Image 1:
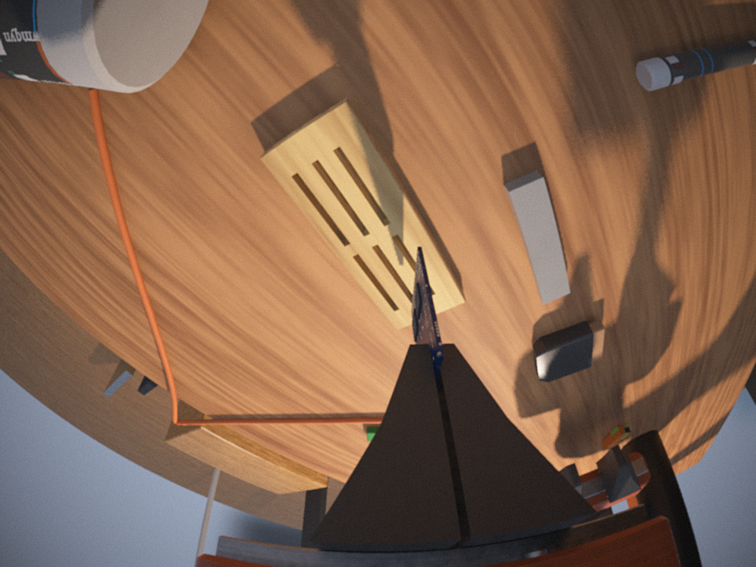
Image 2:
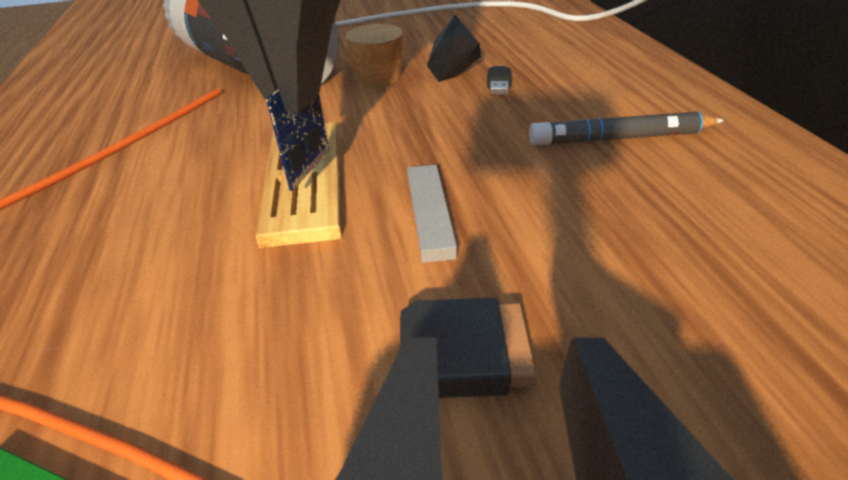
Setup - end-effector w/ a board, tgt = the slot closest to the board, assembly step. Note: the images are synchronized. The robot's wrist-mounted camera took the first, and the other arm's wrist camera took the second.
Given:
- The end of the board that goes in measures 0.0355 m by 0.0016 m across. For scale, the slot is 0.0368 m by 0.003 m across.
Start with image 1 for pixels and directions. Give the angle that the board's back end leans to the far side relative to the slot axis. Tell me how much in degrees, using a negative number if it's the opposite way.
5
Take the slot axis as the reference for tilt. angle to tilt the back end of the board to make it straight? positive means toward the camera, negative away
+5°
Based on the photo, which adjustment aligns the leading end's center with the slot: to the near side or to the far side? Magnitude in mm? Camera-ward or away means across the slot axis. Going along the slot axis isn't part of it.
1.7 mm to the far side
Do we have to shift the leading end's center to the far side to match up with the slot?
yes
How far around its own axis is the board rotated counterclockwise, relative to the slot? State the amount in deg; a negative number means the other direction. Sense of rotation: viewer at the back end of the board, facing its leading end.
-30
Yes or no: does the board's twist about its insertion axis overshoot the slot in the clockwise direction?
Yes
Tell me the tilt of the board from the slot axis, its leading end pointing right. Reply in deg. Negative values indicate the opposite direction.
-2
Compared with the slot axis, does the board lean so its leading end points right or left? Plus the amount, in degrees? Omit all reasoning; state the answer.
2° left
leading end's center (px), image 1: (415, 281)
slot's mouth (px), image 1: (415, 267)
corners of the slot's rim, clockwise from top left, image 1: (391, 237), (397, 234), (435, 294), (429, 296)
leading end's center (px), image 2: (310, 170)
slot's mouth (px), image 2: (313, 191)
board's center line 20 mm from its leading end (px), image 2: (302, 135)
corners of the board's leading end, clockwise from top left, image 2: (326, 150), (329, 150), (292, 191), (289, 191)
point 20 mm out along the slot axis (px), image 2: (306, 157)
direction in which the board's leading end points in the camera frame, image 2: [0.03, 0.71, 0.70]
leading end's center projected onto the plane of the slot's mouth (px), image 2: (314, 189)
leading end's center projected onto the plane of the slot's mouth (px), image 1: (413, 264)
